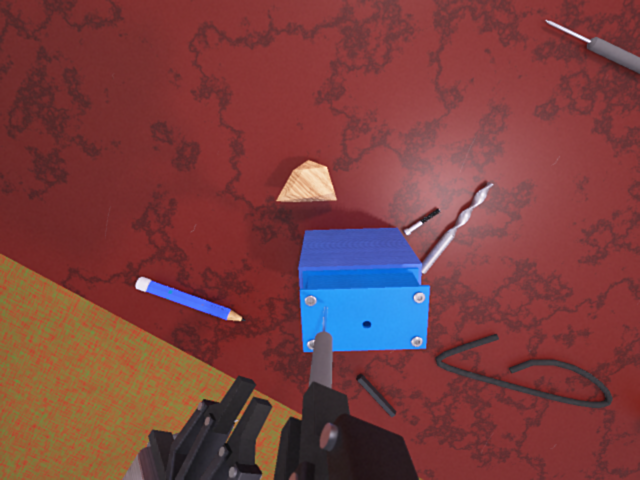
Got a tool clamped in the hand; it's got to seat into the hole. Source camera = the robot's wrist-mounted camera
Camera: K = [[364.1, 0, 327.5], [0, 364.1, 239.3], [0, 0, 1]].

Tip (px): (326, 305)
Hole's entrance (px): (366, 324)
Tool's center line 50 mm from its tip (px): (322, 358)
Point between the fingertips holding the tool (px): (313, 413)
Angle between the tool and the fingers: 7°
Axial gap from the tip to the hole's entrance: 2.5 mm
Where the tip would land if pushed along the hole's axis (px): (326, 303)

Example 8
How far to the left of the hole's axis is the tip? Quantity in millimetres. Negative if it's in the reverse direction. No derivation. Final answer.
20.0

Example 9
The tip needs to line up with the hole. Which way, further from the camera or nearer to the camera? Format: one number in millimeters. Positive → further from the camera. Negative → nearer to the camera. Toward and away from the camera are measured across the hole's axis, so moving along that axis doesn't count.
15.2

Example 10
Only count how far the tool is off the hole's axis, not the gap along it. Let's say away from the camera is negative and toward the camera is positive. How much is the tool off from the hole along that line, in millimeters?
+15.2 mm

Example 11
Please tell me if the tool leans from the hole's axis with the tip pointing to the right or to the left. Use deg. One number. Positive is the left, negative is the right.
-1

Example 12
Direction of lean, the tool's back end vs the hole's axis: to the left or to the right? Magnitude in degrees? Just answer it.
Left, 1°

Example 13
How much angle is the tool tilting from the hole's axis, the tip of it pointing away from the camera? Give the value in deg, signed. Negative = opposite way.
5

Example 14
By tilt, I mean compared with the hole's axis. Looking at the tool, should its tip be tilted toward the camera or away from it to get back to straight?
toward
